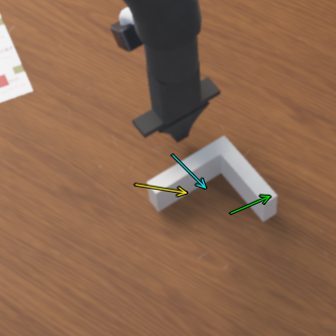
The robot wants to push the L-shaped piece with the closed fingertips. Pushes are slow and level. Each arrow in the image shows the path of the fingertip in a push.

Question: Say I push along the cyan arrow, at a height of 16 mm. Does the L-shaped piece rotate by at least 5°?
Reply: Yes.
